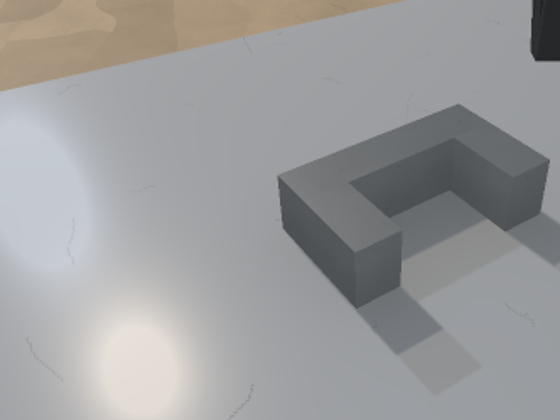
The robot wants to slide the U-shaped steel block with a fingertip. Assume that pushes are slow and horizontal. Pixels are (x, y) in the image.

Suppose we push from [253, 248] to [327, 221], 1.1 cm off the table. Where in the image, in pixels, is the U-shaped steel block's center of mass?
[404, 188]

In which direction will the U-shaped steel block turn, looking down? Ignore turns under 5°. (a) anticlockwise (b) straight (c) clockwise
b
